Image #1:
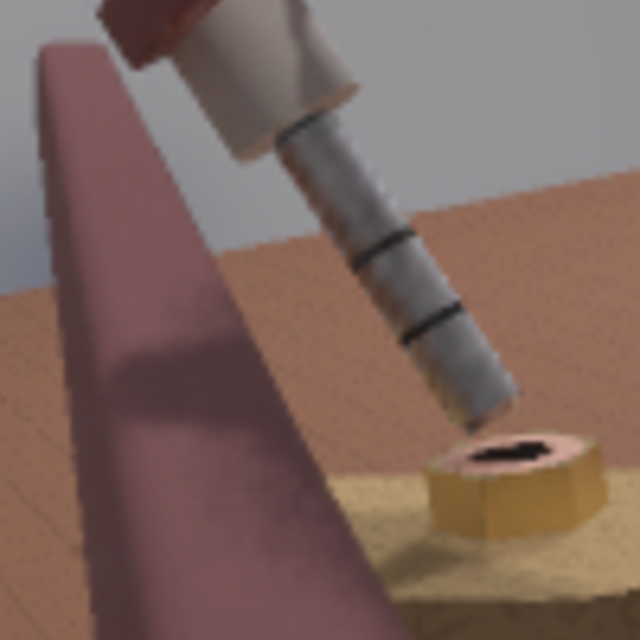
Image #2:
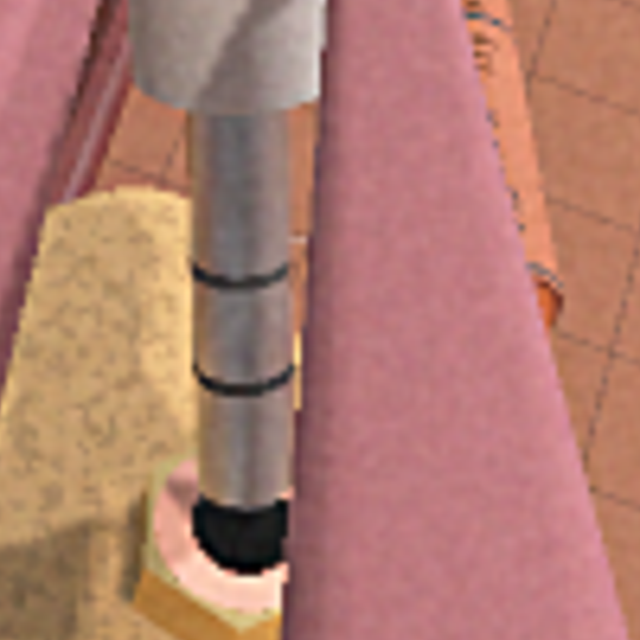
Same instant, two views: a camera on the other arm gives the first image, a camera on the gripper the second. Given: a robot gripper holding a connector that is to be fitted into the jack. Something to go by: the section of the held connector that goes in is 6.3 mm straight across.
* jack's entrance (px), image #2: x=244, y=526
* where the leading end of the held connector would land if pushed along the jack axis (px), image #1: x=500, y=454
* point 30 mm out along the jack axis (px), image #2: x=348, y=256
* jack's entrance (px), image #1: x=511, y=454

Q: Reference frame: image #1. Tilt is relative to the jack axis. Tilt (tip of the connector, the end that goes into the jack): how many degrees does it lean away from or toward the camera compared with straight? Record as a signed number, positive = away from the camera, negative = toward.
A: -13°

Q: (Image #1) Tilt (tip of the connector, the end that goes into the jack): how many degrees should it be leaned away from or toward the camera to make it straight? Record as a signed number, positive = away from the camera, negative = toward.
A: 13°
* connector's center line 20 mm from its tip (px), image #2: x=240, y=215

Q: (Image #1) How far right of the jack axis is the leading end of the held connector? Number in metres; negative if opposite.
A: -0.0009

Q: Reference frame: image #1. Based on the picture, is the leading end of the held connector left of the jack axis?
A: yes
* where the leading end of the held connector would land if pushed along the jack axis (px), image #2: x=237, y=513
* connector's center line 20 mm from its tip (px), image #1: x=362, y=220
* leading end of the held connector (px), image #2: x=246, y=490

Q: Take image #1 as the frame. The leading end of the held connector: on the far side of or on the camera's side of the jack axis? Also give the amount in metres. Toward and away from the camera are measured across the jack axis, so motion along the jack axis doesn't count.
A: 0.0004 m to the far side

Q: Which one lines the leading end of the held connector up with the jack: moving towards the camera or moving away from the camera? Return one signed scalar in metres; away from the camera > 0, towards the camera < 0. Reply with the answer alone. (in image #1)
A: -0.0004
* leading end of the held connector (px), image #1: x=495, y=420
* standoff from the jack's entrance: 0.0029 m

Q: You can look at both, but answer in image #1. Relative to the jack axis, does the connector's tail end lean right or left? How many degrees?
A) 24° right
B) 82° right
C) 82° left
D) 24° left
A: D
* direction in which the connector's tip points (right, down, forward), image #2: [0.00, 0.94, 0.35]
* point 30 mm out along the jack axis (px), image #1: x=453, y=101

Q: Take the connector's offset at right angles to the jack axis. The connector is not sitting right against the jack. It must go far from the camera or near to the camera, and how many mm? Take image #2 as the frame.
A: Near to the camera, by 0.7 mm.

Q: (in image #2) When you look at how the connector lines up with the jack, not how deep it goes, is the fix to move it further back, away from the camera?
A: No

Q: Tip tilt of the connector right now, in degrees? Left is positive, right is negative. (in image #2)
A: -19°

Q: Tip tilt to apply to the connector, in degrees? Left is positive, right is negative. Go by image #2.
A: +19°
